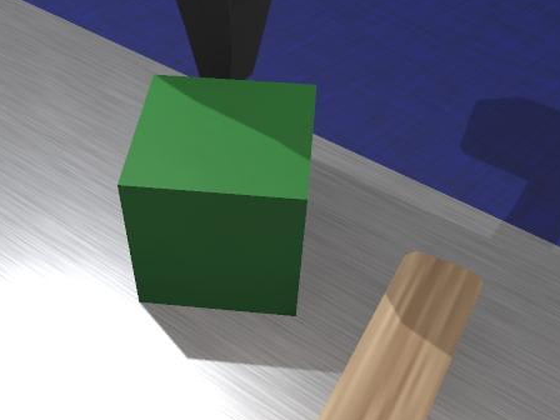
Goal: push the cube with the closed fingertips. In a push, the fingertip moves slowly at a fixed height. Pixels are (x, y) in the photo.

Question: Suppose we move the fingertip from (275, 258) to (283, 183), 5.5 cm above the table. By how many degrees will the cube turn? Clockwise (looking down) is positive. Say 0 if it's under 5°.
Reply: -19
